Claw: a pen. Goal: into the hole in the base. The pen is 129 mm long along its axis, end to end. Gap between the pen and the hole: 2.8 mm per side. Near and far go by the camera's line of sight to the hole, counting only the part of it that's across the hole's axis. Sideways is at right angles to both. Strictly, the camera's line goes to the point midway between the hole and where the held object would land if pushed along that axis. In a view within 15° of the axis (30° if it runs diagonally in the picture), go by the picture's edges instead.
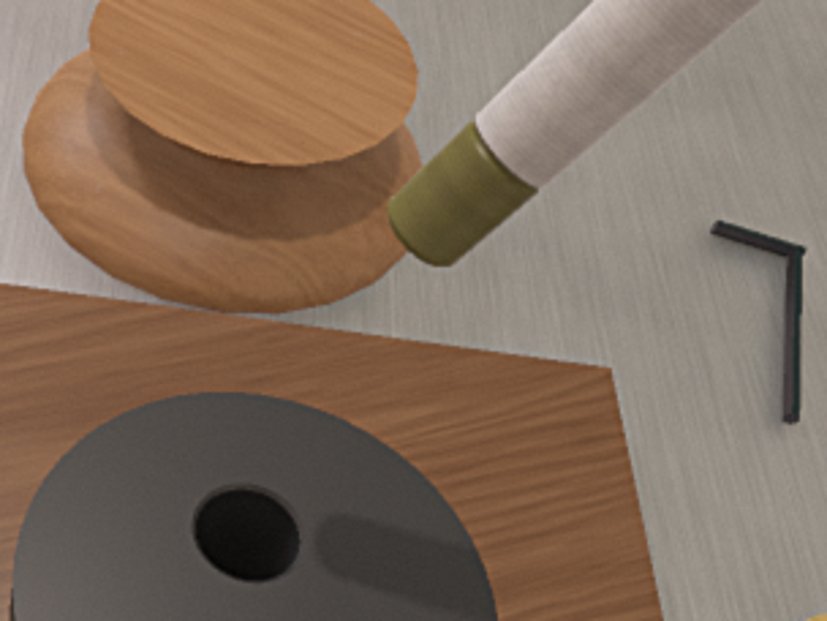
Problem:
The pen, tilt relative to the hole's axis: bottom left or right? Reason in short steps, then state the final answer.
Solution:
Bottom at (415, 237)
20 mm back along its center line: (572, 95)
If it were straight, that would be at (498, 80)
The difference has a component of 75.3 px right
At about 10.66 px/mm, that's 75.3 / 10.66 = 7.1 mm
Its top leans asin(7.1 / 20) = 21° that way, so its bottom points left
So: Left
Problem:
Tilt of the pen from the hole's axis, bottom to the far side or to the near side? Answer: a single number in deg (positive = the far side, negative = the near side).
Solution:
-17
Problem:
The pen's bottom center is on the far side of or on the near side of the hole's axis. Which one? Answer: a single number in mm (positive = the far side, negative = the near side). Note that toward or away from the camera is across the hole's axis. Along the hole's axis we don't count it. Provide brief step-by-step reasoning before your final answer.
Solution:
Bottom at (415, 237), hole at (248, 532)
Gap along the axis ≈ 48.3 mm
Pushed straight in, it lands at (293, 470)
Its miss has a component of 74.7 px to the far side
Scale that way ≈ 5.38 px/mm
Offset = 74.7 / 5.38 = 13.9 mm
So: 13.9
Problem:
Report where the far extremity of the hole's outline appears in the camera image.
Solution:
(268, 493)
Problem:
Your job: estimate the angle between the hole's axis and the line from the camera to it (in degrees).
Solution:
33°
